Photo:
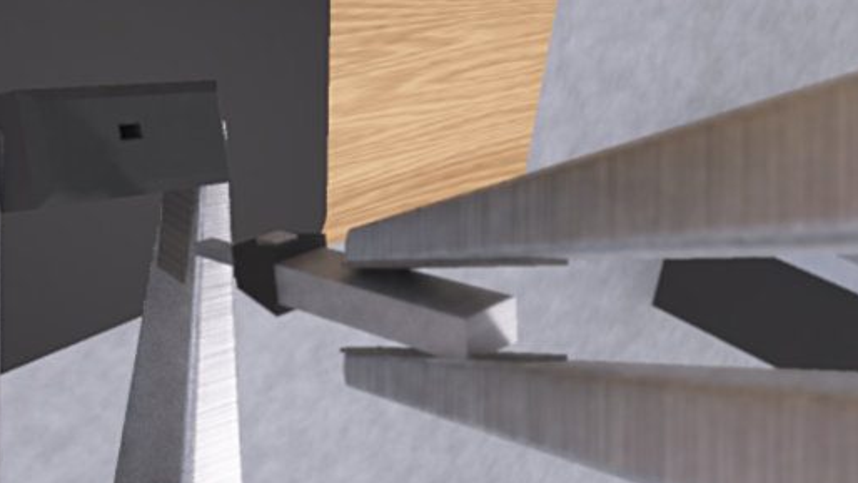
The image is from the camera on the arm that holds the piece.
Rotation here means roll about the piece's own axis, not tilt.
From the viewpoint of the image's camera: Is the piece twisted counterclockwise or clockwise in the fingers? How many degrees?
Counterclockwise, 18 degrees

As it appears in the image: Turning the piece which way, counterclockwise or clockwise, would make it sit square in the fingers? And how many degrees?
Clockwise, 18 degrees

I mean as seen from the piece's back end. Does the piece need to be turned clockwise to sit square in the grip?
Yes

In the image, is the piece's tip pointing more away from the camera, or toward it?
Away
